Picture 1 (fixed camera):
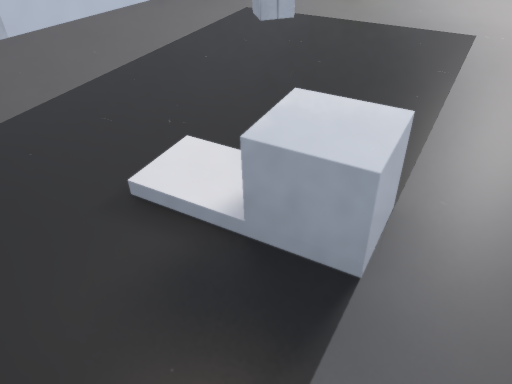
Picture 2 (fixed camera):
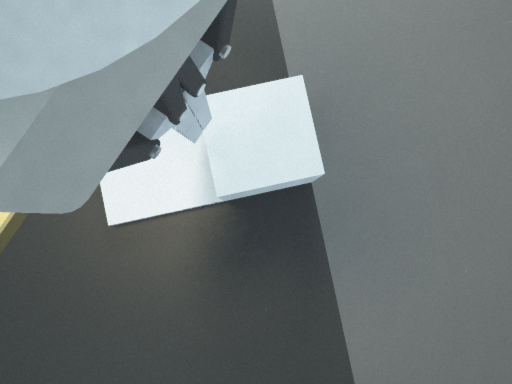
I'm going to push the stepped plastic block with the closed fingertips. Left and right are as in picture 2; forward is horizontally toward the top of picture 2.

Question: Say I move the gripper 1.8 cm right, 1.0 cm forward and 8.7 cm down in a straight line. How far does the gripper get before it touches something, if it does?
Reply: About 4.3 cm
